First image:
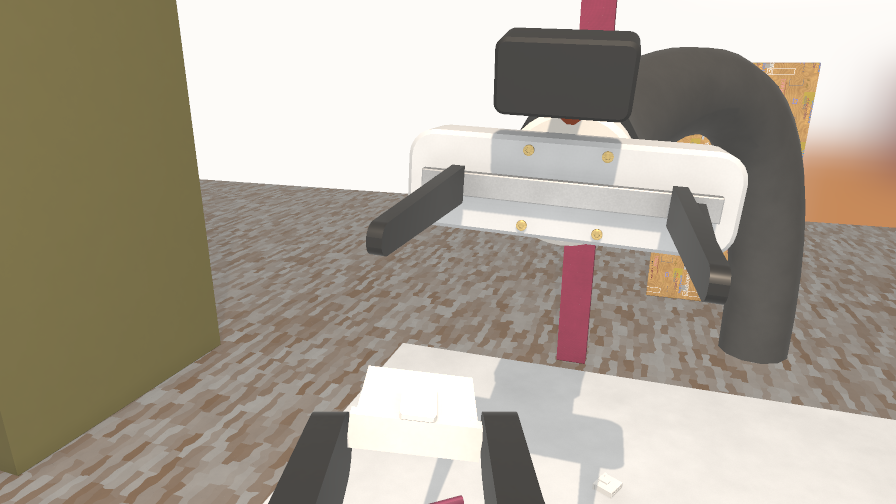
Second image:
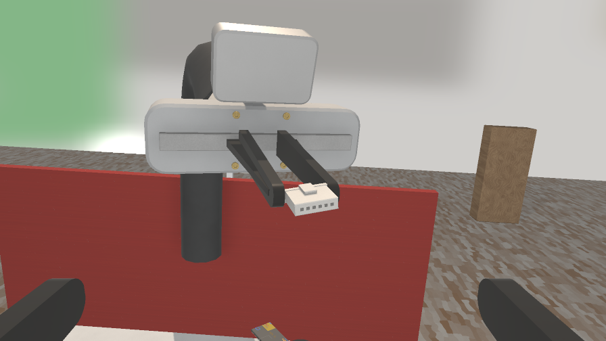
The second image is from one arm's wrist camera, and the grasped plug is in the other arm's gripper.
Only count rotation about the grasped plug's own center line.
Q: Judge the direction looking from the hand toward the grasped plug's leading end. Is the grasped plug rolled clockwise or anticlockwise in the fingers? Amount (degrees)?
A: clockwise, 7.4°
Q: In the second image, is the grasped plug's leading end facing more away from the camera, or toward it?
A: toward
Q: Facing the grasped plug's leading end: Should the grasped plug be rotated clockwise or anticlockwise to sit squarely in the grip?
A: clockwise
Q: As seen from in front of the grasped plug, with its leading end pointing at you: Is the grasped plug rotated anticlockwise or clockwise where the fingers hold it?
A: anticlockwise
